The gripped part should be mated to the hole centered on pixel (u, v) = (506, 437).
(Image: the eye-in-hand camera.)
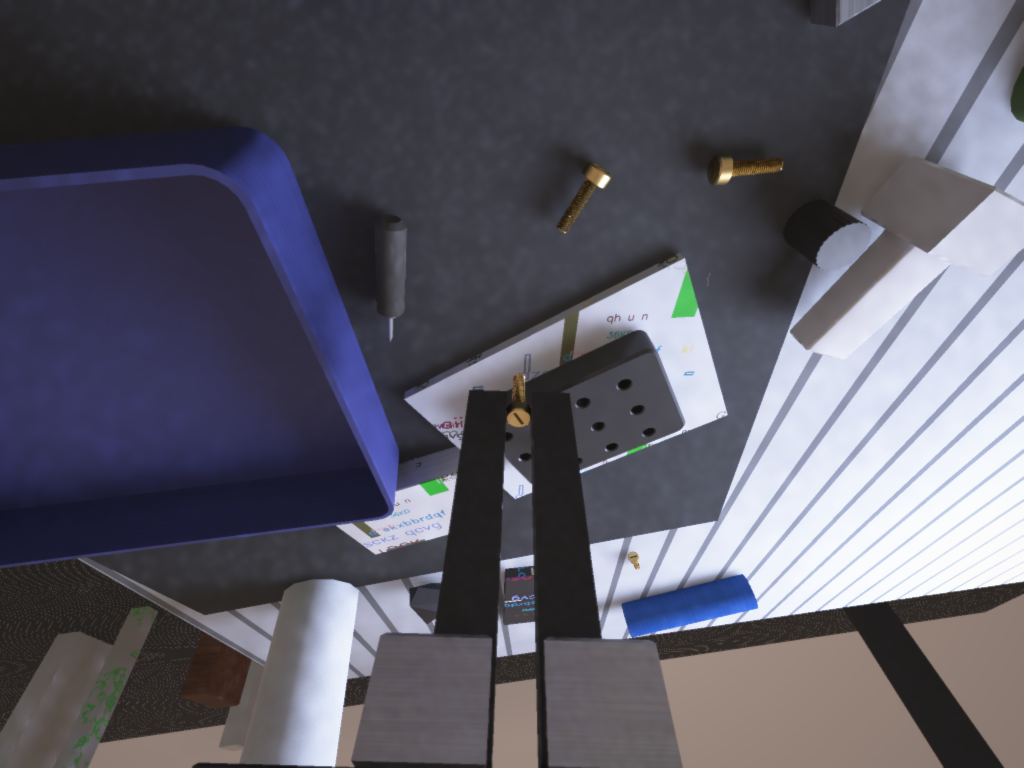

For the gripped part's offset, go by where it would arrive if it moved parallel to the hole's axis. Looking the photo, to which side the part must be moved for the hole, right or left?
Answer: Left
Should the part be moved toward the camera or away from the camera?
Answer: away from the camera
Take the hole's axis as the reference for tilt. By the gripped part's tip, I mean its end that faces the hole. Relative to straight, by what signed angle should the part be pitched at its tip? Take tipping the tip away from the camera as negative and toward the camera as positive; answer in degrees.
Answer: +5°
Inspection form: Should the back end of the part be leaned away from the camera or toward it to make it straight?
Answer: The back end should be leaned 5° away from the camera.
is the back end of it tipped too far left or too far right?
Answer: left
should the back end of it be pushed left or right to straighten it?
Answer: right
